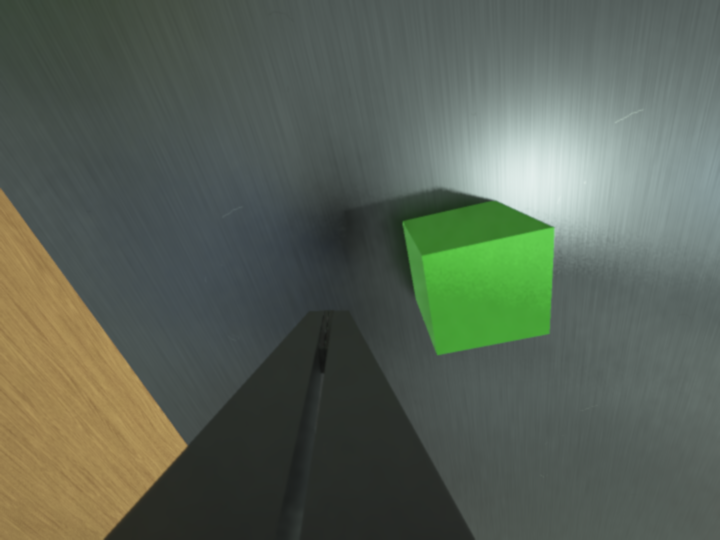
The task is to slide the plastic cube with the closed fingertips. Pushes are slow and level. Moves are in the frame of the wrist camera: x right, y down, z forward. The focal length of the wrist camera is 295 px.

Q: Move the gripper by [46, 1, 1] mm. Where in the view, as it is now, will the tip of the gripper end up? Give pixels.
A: [453, 322]

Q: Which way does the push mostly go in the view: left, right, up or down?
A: right

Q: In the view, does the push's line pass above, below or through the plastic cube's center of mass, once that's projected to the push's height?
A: Below it

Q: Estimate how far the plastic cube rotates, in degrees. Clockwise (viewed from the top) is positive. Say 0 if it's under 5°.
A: -20
